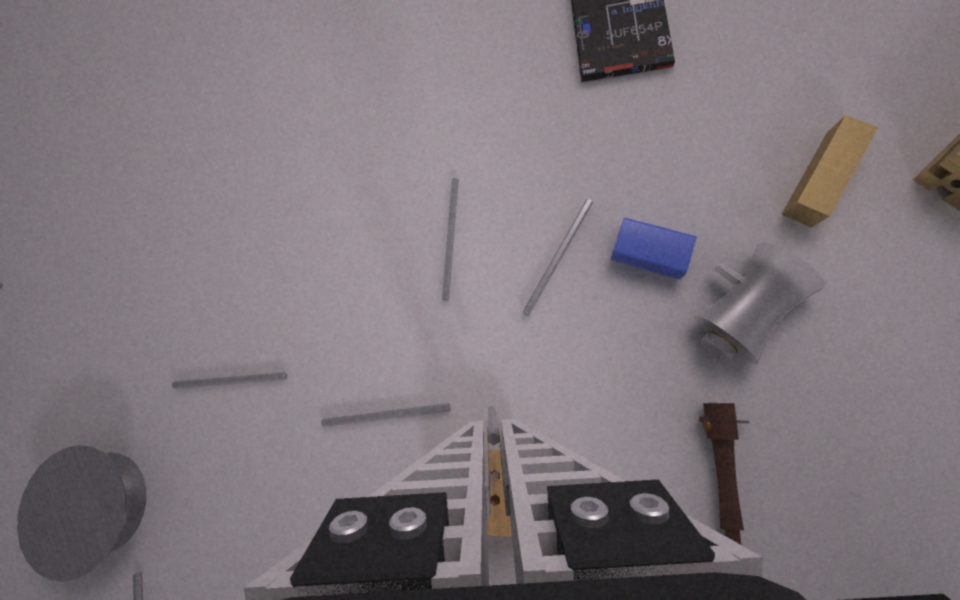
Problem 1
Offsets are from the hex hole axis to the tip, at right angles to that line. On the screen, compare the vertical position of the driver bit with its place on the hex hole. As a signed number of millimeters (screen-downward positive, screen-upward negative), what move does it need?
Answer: +33.2 mm
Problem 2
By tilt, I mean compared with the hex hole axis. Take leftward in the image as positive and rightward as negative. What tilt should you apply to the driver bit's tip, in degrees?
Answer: -8°
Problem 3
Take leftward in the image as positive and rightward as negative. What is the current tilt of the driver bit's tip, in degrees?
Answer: 8°
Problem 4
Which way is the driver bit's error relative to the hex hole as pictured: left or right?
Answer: Left
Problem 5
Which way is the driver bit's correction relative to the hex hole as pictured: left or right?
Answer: Right
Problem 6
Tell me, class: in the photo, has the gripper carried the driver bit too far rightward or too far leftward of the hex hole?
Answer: It has carried it too far leftward.
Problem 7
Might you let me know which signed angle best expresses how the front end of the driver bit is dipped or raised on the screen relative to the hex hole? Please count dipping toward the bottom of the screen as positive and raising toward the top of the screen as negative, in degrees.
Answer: -4°
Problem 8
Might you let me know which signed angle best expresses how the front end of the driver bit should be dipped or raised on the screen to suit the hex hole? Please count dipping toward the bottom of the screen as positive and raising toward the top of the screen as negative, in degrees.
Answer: +4°
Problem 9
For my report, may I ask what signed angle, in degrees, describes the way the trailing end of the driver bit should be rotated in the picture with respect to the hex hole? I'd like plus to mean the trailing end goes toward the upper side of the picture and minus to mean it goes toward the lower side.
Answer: +4°
